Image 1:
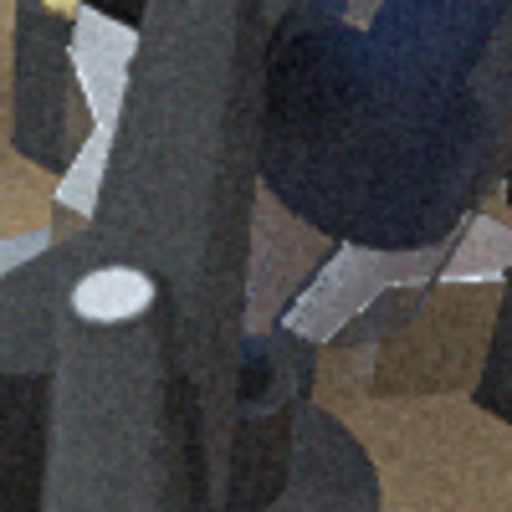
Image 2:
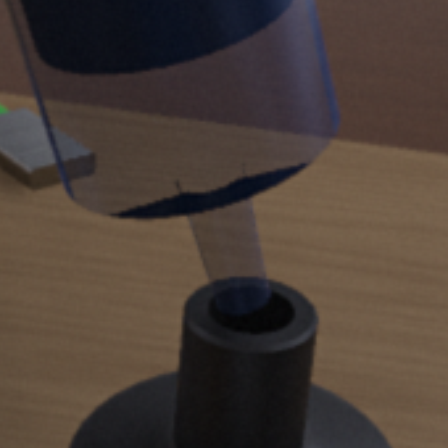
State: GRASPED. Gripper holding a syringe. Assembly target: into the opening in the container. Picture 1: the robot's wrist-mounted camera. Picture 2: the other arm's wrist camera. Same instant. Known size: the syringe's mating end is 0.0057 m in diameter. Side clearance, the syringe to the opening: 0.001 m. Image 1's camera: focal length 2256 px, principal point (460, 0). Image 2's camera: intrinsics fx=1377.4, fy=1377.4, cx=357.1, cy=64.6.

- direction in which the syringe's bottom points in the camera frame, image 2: [0.19, 0.89, 0.42]
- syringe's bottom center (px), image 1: (251, 349)
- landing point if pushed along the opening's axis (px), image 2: (241, 318)
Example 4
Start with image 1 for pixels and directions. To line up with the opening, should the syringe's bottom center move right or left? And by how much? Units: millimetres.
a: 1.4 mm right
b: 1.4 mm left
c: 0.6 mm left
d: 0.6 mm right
b
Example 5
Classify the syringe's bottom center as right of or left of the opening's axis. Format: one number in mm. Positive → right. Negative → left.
1.4
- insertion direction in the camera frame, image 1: [-0.11, 0.81, 0.57]
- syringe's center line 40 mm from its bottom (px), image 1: (415, 56)
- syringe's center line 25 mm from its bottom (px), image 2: (173, 37)
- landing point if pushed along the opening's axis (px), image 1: (249, 364)
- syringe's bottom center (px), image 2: (243, 298)
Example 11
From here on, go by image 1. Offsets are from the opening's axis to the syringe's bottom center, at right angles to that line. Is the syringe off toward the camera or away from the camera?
away from the camera
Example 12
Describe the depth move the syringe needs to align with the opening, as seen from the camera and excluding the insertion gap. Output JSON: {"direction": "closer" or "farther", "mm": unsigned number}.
{"direction": "closer", "mm": 1.0}
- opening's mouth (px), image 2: (251, 309)
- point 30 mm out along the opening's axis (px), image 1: (252, 120)
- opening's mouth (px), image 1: (234, 371)
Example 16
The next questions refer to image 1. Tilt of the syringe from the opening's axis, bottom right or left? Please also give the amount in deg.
left, 17 degrees
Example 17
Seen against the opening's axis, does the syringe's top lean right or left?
right
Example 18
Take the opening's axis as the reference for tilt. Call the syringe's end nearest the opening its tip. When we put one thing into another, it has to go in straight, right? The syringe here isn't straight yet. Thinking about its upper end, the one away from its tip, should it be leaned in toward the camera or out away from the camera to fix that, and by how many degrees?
Out away from the camera, 6 degrees.
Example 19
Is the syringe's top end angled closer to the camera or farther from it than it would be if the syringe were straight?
It's angled closer to the camera.
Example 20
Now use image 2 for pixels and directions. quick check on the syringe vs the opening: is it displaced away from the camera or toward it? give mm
toward the camera, 1.5 mm
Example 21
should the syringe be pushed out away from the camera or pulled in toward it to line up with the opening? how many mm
pushed out away from the camera, 1.5 mm
